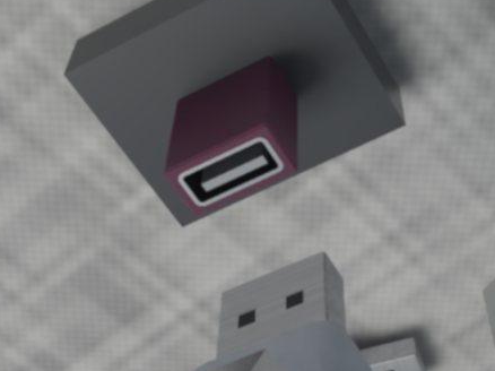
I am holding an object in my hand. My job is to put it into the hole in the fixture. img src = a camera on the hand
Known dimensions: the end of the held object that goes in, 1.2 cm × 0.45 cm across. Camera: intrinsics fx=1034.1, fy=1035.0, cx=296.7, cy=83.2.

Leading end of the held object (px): (282, 285)
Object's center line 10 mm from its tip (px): (281, 356)
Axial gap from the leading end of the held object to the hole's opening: 32.3 mm
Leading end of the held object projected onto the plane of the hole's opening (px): (284, 116)
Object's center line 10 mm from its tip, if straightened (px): (281, 356)
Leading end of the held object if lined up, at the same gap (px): (214, 347)
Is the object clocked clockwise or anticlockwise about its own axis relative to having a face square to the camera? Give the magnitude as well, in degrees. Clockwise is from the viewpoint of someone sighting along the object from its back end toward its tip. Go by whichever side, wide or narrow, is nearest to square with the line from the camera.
29° anticlockwise
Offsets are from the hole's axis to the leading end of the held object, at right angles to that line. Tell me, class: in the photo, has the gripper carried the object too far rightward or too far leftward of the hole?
It has carried it too far rightward.
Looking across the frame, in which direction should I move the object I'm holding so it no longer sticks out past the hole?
To the left.
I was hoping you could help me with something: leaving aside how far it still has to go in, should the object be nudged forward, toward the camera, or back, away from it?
back
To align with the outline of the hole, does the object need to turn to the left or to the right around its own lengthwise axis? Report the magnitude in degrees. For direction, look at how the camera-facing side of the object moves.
1° left
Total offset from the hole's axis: 11.4 mm
